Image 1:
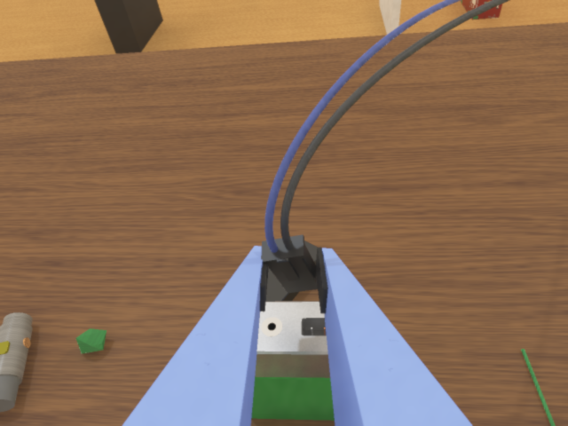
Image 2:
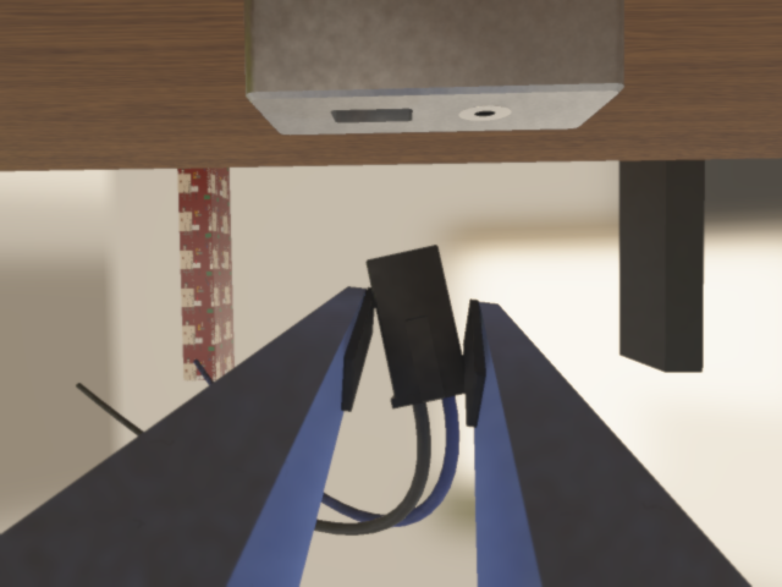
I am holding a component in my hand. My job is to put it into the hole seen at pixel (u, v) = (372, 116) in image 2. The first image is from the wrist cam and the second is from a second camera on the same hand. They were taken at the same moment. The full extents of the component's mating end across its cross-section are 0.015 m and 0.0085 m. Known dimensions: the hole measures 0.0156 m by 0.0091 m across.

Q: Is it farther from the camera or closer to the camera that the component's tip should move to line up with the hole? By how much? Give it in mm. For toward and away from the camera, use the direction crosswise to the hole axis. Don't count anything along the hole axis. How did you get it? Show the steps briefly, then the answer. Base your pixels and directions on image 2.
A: Image 2: tip at (402, 255), hole at (372, 116)
Image 1: tip at (303, 282), hole at (318, 326)
Let g be the gap along the axis, d the offset away from image 2's camera, and s the offset to the right in image 2
s ≈ 5.5 mm
In image 2 it looks 27.6 mm out along the axis: 0.96 g + 0.27 d - 0.01 s = 27.6
In image 1 it looks 18.7 mm out along the axis: 0.47 g + 0.88 d + 0.09 s = 18.7
Solving: g = 27.1 mm, d = 6.2 mm
So: Closer, 6.2 mm

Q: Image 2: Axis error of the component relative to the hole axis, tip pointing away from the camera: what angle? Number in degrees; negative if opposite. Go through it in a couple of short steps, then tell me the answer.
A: If it were straight, the component would be seen about 88° from end-on
It's seen about 80° from end-on
Its tail end leans 88 - 80 = 8° closer to the camera, so its tip points farther from the camera
So: 8

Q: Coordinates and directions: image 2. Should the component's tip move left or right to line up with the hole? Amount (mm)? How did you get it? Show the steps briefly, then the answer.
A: Tip at (402, 255), hole at (372, 116)
Gap along the axis ≈ 27.0 mm
Pushed straight in, it lands at (400, 124)
Its miss has a component of 27.7 px right
Scale that way ≈ 4.99 px/mm
Offset = 27.7 / 4.99 = 5.6 mm
So: Left, 5.6 mm
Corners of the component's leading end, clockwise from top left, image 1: (286, 275), (319, 271), (320, 289), (286, 293)
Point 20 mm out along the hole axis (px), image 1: (316, 303)
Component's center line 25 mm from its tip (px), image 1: (285, 254)
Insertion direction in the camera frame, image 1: [0.10, 0.69, 0.71]
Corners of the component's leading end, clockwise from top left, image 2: (364, 259), (438, 243), (437, 251), (369, 266)
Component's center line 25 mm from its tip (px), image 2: (428, 374)
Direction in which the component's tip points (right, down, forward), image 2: [-0.21, -0.97, 0.11]
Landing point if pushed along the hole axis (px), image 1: (306, 314)

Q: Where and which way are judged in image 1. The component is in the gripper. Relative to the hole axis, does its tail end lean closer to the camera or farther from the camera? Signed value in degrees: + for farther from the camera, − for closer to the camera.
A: -8

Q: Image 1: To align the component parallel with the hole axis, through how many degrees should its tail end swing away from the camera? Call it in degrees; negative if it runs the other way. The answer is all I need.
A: 8
